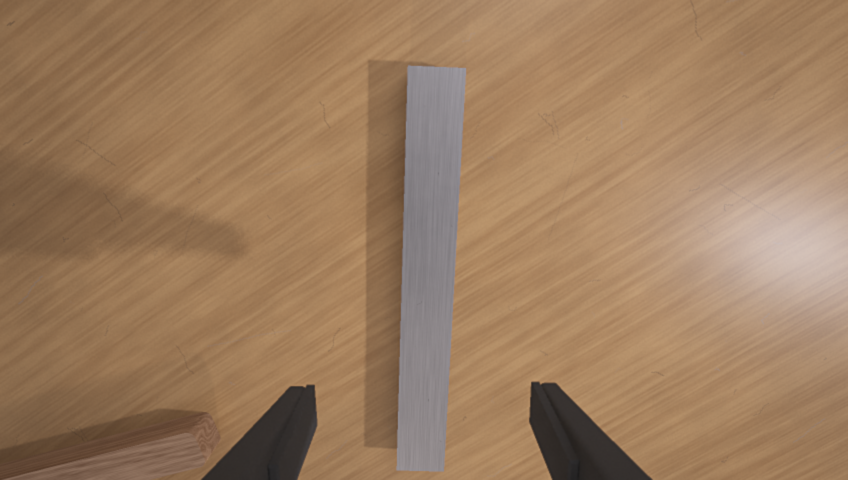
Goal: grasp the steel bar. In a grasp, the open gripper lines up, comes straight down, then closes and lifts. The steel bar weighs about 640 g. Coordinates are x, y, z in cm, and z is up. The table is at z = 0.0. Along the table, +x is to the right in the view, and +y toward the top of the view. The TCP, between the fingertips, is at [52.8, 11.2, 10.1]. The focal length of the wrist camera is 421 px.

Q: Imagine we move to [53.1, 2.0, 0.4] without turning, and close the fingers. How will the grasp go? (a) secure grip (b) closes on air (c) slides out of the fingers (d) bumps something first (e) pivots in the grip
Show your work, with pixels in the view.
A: Open fingertips: [373, 449] and [482, 447]
Their height above the table: 0.4 cm
Way in: clear.
The fingers overlap it by 1.2 cm from their tips.
Width at the pads: 2.5 cm
Once gripped, the pads press on it head-on.
Weight: about 640 g
Center of mass: [427, 284], 9.8 cm horizontally from the middle of where it's gripped
That's more twist than the pads can resist.
Answer: e

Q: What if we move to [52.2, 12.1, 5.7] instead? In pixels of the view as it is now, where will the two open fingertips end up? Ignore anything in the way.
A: [325, 315] and [484, 313]

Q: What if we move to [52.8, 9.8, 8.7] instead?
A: [329, 418] and [516, 415]

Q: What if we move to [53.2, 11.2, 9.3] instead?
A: [335, 389] and [535, 386]

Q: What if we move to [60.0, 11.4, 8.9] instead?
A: [553, 376] and [746, 373]
